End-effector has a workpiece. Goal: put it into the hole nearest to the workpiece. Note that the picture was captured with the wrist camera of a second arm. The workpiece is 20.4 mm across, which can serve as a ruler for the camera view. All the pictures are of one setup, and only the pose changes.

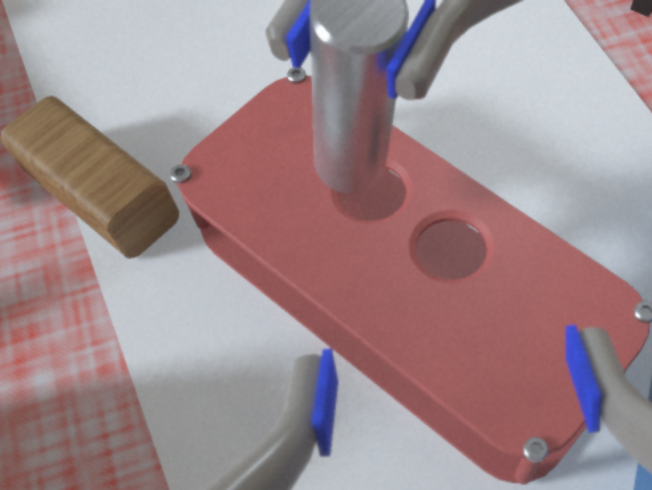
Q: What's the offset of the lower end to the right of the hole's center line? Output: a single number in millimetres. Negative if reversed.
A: -5
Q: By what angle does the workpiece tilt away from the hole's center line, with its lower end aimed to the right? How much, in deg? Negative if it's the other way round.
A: -6
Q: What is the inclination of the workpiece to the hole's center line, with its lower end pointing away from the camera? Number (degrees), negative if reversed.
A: +9
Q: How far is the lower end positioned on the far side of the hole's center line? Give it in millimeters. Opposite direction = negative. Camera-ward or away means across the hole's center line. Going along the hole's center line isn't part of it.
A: -5
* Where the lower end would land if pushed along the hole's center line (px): x=355, y=203
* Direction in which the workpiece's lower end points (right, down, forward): [-0.11, 0.29, 0.95]

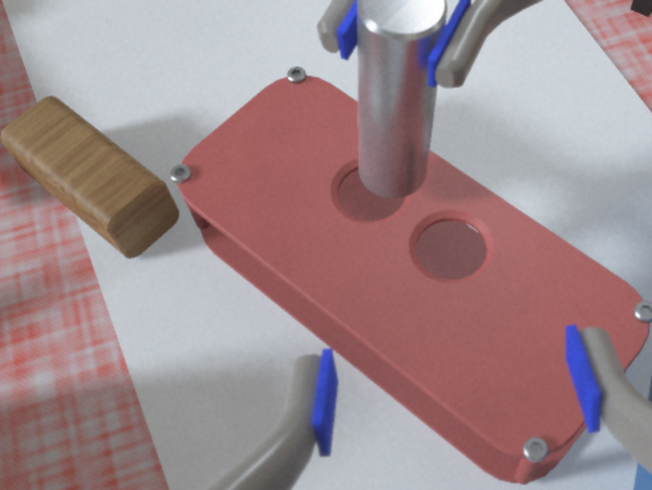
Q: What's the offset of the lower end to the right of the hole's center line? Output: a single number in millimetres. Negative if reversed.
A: +7
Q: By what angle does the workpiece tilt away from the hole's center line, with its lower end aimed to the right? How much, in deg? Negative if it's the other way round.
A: -4
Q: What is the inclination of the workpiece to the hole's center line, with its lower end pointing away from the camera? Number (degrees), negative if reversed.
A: +2
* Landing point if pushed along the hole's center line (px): x=393, y=188
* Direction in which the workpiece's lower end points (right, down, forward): [-0.06, 0.41, 0.91]

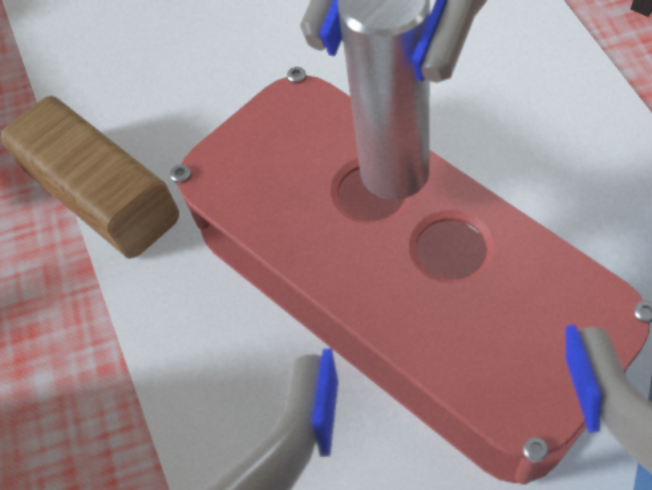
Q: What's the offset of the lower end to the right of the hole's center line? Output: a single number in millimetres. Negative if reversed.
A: +8
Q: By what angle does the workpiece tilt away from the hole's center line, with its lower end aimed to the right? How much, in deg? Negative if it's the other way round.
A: 0
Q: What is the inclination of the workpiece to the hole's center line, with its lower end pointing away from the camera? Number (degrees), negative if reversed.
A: +1
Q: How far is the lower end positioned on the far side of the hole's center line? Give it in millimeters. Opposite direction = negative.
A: -3
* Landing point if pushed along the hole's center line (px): x=396, y=194
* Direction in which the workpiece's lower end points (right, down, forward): [0.02, 0.42, 0.91]

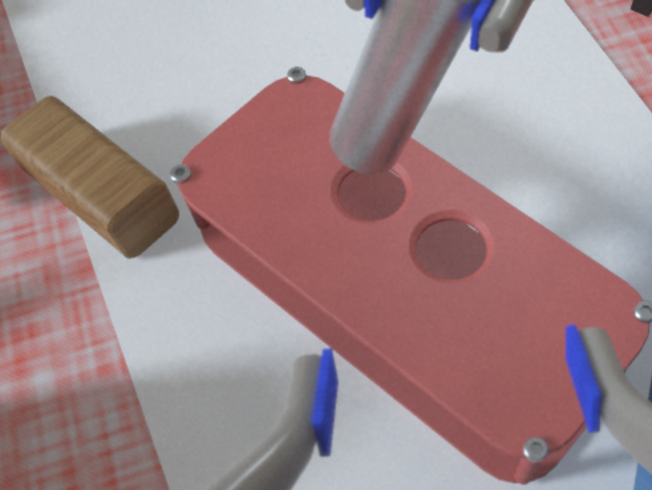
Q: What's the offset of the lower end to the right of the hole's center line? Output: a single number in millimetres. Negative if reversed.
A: -1
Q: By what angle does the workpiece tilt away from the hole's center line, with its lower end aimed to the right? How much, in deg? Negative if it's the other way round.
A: -20
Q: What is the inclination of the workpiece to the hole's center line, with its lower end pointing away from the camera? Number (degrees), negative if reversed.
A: +3
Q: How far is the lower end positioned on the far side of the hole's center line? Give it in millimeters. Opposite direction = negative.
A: -3
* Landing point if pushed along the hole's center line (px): x=369, y=197
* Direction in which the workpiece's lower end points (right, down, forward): [-0.33, 0.40, 0.85]

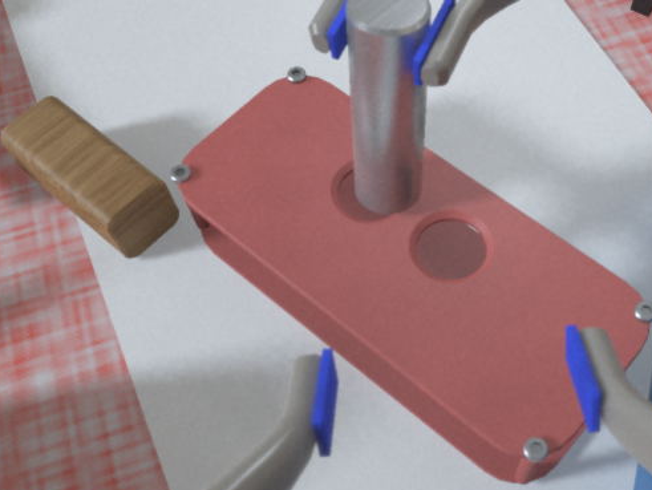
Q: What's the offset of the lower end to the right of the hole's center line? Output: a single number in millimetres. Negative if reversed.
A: +5
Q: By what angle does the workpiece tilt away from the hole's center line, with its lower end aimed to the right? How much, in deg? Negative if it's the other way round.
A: -3
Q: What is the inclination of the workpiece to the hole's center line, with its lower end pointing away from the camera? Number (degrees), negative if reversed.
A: -7
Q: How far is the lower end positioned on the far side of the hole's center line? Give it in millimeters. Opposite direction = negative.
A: -3
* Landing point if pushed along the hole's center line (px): x=388, y=194
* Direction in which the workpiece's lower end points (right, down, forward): [-0.03, 0.54, 0.84]

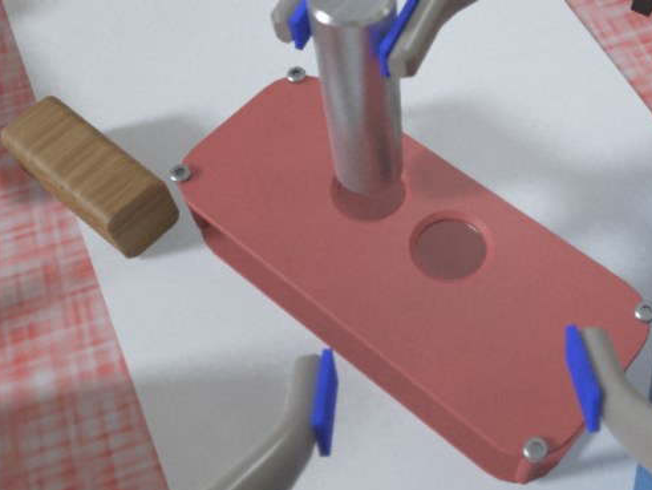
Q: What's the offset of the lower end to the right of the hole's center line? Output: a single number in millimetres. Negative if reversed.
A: 0
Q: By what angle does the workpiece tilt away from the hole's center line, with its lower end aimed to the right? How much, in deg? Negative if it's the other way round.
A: 0
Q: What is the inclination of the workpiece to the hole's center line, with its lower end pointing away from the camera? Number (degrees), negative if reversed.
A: 0
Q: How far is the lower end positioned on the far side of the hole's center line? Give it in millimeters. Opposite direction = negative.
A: 0
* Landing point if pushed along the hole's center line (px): x=371, y=189
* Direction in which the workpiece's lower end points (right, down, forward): [0.01, 0.43, 0.90]

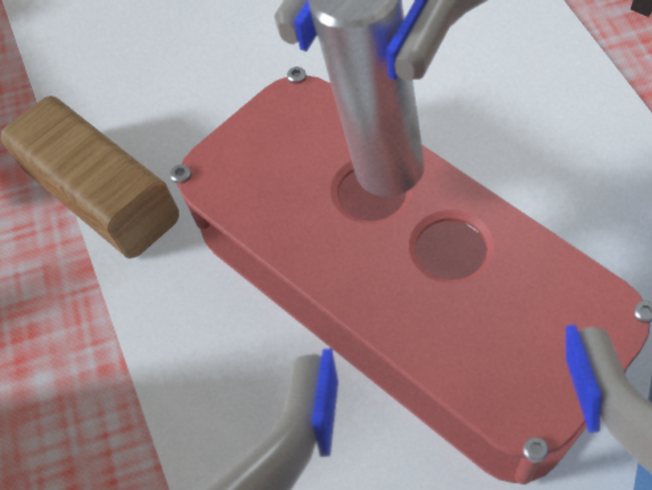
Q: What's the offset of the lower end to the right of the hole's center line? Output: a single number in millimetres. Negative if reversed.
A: +6
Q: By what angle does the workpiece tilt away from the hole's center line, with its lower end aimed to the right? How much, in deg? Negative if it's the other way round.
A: +5
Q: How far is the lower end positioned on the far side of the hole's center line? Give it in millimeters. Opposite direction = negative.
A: -3
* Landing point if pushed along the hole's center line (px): x=391, y=196
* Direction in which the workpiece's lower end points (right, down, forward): [0.10, 0.43, 0.90]

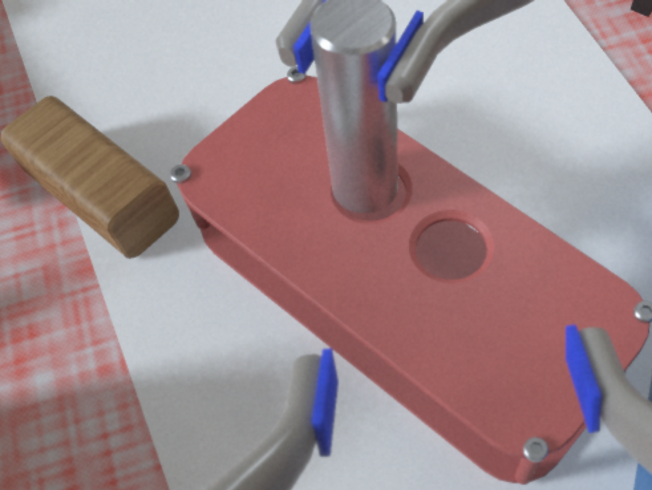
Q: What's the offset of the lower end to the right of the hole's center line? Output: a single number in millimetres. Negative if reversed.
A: -2
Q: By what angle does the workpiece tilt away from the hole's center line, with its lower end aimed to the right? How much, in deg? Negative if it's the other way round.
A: -1
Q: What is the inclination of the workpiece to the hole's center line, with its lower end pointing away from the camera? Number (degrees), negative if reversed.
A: -2
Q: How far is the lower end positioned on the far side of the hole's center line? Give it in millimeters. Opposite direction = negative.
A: 0
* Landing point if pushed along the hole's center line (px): x=365, y=188
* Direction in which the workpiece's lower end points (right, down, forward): [-0.01, 0.46, 0.89]
